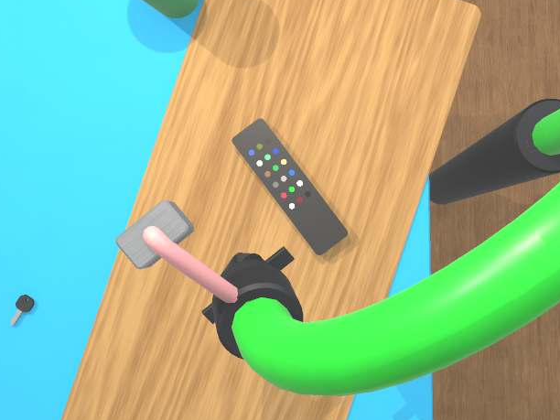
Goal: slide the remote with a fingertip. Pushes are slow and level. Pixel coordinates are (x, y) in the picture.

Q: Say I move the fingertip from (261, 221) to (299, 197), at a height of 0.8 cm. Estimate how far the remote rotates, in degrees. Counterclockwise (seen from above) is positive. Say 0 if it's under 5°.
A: 20
